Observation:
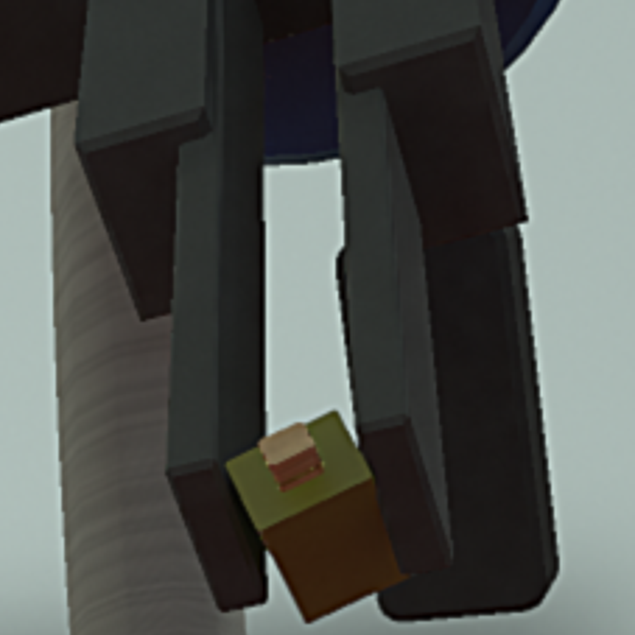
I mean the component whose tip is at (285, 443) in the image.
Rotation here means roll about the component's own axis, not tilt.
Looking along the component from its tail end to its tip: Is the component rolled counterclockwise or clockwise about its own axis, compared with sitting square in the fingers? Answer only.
Clockwise
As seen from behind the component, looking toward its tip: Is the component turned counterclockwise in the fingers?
No
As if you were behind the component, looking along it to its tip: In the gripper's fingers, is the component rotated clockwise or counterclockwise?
Clockwise
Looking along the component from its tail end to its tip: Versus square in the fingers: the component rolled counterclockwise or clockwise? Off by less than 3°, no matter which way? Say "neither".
Clockwise
